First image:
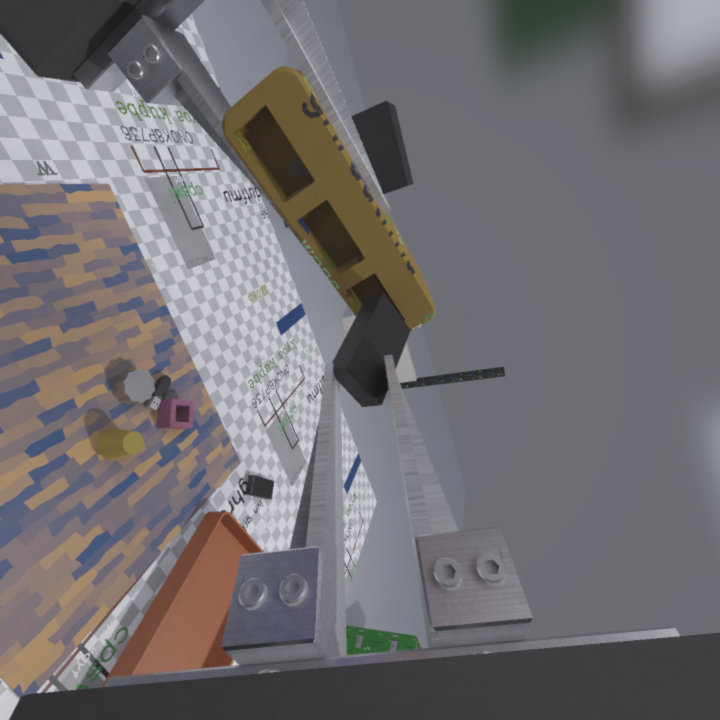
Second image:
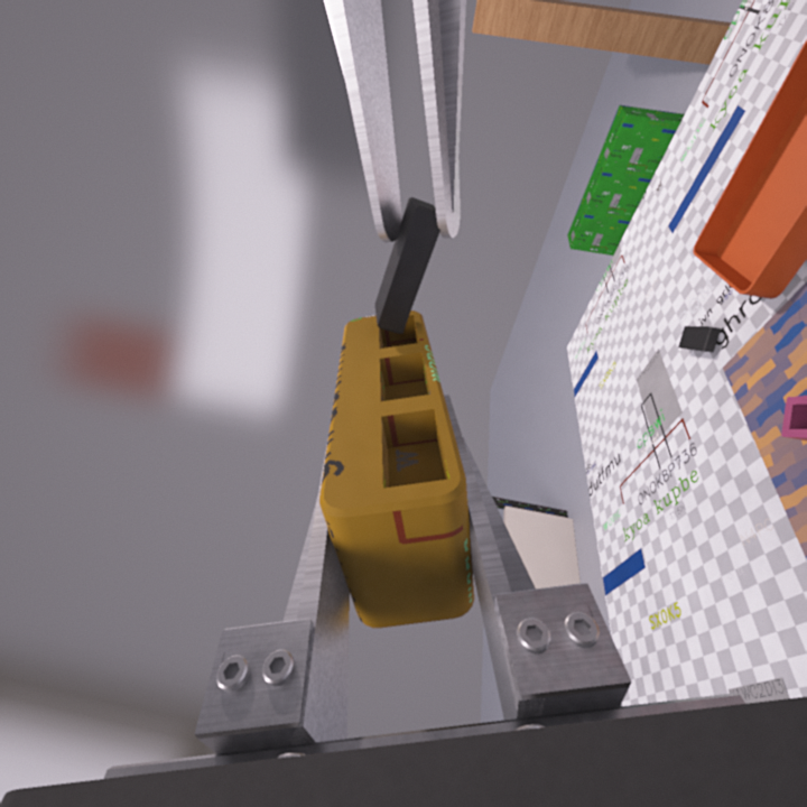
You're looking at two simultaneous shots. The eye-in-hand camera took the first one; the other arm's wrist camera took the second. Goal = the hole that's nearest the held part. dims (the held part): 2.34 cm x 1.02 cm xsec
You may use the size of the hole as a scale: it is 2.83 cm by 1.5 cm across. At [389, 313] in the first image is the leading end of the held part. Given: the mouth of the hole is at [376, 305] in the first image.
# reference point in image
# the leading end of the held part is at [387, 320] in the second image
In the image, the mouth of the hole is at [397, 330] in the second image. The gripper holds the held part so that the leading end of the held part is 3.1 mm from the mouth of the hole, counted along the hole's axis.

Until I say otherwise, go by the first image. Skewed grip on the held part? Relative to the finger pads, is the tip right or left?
right

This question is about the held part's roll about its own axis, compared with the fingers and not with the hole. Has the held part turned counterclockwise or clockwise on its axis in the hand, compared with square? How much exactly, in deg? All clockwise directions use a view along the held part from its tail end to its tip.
29 deg counterclockwise

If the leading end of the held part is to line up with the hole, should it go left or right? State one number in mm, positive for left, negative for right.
5.1

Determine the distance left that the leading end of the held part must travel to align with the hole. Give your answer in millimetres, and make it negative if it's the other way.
5.1

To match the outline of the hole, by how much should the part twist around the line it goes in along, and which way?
Clockwise, 2°.

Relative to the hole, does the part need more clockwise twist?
Yes.

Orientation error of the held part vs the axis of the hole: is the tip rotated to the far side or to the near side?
near side

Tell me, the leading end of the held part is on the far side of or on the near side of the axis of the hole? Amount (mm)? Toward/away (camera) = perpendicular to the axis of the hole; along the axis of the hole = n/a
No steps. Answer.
3.2 mm to the far side

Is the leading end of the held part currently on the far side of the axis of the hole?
yes

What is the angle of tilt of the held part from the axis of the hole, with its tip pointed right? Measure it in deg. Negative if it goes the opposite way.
25

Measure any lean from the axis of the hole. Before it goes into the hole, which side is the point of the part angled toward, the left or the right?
It's angled toward the right.

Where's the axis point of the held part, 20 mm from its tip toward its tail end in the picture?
[375, 344]

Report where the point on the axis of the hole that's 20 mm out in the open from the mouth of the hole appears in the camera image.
[379, 328]

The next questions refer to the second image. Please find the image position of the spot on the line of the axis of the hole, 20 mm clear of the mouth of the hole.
[390, 280]

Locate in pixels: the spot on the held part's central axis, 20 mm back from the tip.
[403, 272]

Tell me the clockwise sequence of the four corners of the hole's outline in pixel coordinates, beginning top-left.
[378, 320], [413, 314], [419, 343], [379, 349]

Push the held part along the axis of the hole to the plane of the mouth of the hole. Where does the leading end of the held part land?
[388, 327]

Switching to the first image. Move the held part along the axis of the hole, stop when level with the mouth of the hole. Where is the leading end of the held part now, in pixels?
[388, 309]
